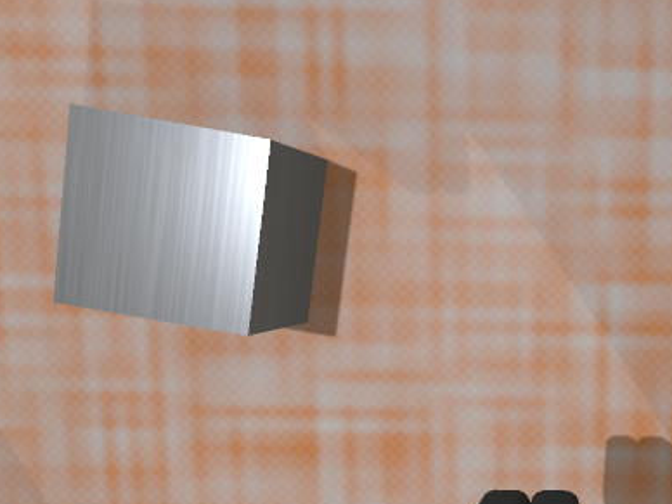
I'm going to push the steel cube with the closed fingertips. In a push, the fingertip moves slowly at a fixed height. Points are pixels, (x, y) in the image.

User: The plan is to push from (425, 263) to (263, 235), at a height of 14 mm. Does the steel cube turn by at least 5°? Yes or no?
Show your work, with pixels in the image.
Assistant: In the image, it goes mostly left.
The center of mass is at (202, 225). Projected to the push's height, it's at (210, 225).
The push's line passes through the center of mass.
Pushing left, through the center of mass, slides it with almost no turn.
Answer: No
